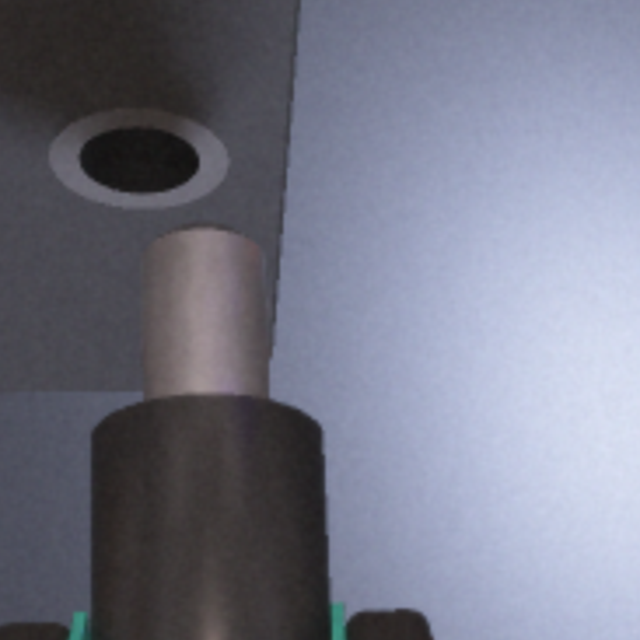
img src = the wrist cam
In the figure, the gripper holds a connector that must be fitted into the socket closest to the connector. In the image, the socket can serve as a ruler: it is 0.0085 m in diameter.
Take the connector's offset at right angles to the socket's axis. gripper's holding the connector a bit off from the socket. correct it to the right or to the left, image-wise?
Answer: to the left

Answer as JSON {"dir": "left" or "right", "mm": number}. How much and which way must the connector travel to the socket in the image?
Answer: {"dir": "left", "mm": 4.3}

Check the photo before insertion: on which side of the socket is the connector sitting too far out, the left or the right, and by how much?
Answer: The right, 4.3 mm

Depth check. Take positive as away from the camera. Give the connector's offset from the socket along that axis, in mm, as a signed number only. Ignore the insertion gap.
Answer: -4.1
